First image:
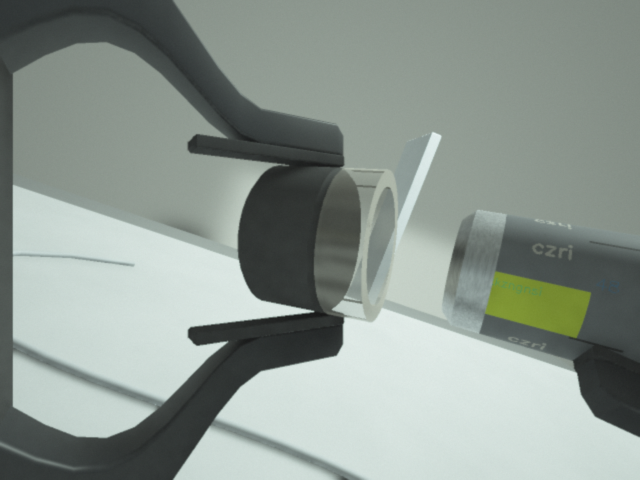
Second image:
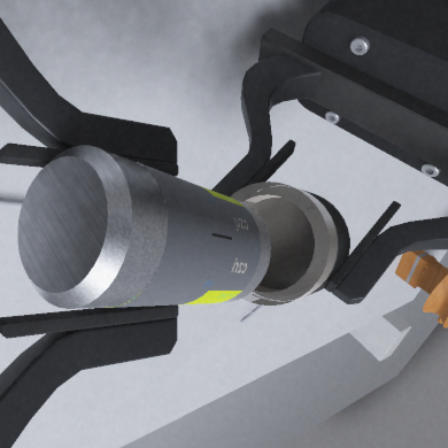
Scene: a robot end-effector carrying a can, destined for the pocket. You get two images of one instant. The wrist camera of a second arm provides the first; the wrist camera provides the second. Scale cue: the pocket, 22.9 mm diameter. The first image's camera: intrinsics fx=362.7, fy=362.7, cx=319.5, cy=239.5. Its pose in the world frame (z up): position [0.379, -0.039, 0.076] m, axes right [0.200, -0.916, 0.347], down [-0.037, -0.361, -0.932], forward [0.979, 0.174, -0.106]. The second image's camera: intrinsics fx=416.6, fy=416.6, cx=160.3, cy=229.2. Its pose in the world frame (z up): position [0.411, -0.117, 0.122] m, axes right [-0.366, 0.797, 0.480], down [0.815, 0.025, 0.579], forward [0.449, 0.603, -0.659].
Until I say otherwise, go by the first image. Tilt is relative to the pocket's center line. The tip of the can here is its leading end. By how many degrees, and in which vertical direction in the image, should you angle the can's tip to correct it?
5.6° down
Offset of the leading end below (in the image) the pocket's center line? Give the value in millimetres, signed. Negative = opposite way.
1.8
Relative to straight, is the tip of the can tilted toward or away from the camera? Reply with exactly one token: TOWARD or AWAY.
AWAY
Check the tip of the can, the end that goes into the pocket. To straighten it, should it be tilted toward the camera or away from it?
Toward the camera
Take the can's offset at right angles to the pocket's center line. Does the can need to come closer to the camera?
Yes.
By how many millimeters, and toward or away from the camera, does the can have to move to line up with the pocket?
3.5 mm toward the camera.
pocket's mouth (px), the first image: (382, 246)
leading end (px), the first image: (453, 265)
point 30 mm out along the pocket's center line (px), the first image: (565, 268)
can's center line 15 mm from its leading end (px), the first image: (544, 285)
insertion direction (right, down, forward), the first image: [-0.92, -0.11, 0.36]
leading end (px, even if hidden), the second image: (226, 250)
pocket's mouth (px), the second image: (264, 243)
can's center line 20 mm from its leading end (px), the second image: (171, 242)
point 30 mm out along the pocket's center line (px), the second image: (201, 244)
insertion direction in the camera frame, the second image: [0.57, 0.02, 0.82]
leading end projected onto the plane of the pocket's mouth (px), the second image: (249, 249)
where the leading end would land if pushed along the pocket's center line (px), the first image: (384, 256)
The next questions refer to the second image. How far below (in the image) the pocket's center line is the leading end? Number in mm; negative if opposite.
1.4
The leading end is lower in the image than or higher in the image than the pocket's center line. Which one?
lower
